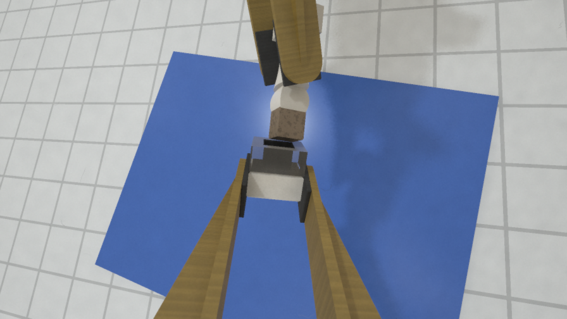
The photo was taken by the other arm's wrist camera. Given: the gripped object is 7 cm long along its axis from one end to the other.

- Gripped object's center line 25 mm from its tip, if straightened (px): (291, 90)

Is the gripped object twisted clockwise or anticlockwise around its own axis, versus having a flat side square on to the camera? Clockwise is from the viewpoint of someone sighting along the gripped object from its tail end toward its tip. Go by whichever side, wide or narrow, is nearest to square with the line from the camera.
Anticlockwise

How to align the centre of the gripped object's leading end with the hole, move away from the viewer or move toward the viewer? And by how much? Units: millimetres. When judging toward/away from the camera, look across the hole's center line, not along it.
Can't tell exactly from this view: somewhere between 4.0 mm toward and 8.0 mm away. A closer look or another angle would help.
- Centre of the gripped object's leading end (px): (285, 139)
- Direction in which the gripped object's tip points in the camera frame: [-0.10, 0.99, -0.06]
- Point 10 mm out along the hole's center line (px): (280, 124)

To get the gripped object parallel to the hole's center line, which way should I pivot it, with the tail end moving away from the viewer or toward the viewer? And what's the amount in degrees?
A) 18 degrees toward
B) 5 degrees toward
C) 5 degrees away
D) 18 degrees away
A

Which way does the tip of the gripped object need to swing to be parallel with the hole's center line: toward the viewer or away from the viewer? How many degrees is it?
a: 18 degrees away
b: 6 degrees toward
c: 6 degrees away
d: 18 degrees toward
a

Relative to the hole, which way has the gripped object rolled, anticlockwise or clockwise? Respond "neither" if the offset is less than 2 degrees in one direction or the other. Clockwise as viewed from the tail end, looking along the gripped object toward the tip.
Anticlockwise

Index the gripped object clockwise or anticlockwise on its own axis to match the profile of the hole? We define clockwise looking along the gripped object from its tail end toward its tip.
Clockwise
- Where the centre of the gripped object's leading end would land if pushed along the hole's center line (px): (284, 144)

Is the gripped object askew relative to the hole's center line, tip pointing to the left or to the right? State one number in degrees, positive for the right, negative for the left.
+1
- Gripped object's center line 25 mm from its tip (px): (290, 92)
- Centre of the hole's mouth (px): (278, 143)
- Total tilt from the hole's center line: 18 degrees
